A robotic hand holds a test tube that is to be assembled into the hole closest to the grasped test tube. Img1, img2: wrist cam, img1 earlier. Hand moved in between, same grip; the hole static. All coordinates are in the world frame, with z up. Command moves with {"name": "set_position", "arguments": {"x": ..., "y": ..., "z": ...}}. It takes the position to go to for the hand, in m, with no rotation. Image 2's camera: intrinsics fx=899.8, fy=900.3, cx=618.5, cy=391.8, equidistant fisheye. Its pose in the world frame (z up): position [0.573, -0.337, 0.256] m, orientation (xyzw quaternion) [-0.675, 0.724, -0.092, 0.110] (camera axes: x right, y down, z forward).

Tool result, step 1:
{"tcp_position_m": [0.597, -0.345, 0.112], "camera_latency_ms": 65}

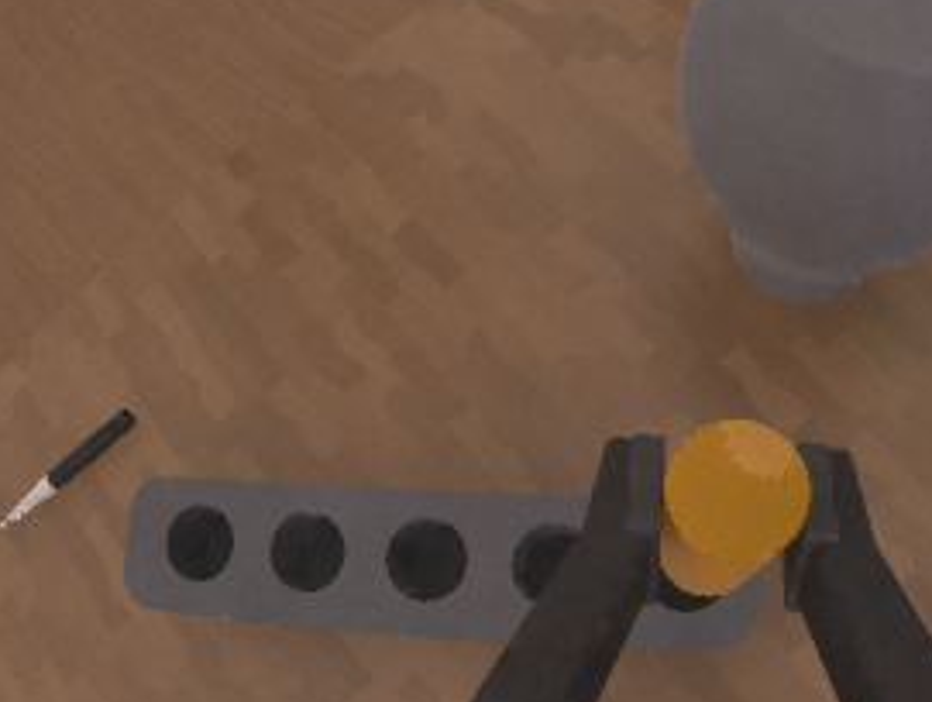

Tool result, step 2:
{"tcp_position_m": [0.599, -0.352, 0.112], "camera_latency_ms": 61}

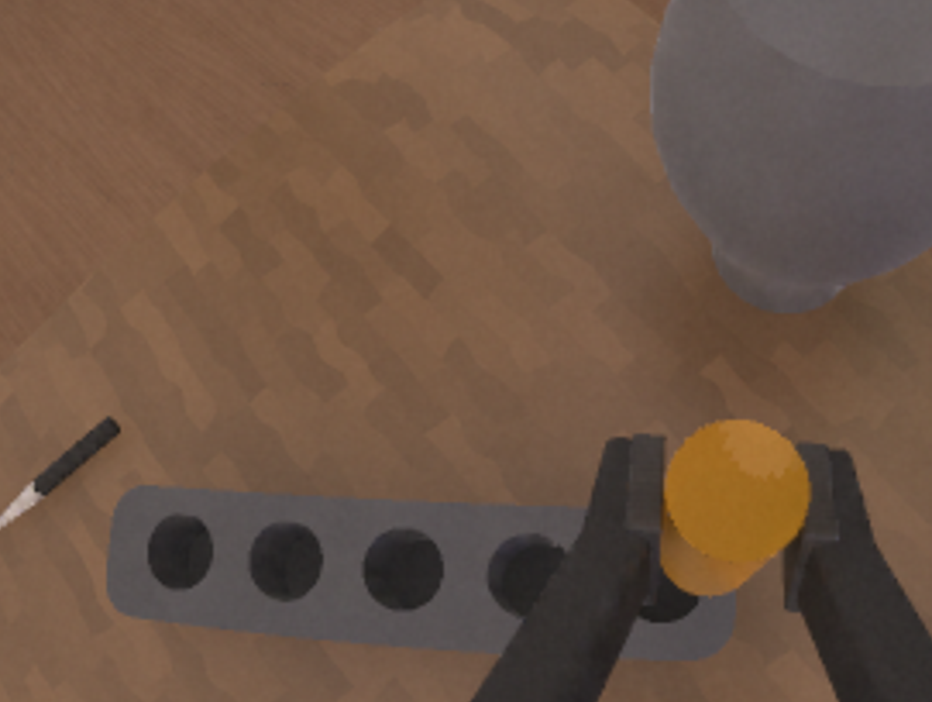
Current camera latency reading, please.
61 ms

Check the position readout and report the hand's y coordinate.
-0.352

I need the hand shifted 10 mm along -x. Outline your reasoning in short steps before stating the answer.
Now at [0.599, -0.352, 0.112]
Move by [-0.010, 0.000, 0.000]
x: 0.599 - 0.010 = 0.589
y: -0.352 + 0.000 = -0.352
z: 0.112 + 0.000 = 0.112
So: {"name": "set_position", "arguments": {"x": 0.589, "y": -0.352, "z": 0.112}}

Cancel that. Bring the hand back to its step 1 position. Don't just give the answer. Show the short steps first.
Now at [0.599, -0.352, 0.112]
Move by [-0.002, 0.007, 0.000]
x: 0.599 - 0.002 = 0.597
y: -0.352 + 0.007 = -0.345
z: 0.112 + 0.000 = 0.112
So: {"name": "set_position", "arguments": {"x": 0.597, "y": -0.345, "z": 0.112}}
